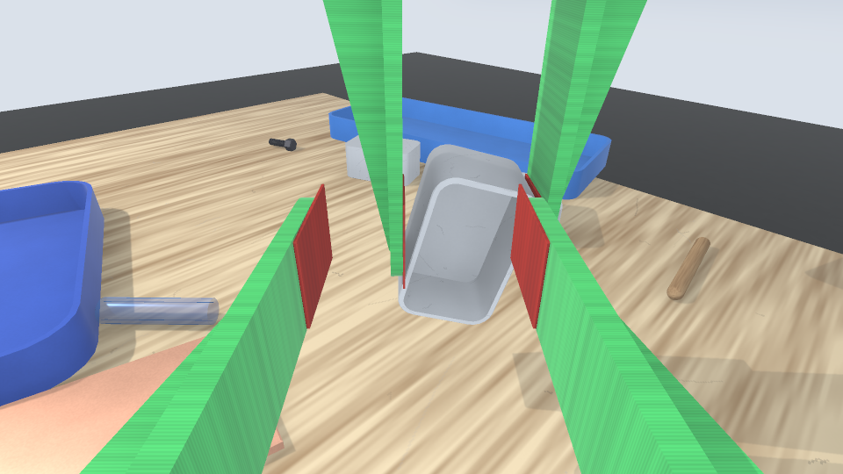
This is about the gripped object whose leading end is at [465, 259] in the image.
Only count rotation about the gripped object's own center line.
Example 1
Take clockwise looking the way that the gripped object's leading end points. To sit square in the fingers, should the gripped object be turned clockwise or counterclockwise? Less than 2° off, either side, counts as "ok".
Clockwise

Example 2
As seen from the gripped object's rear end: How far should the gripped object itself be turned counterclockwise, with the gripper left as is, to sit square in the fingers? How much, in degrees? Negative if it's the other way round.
-14.4
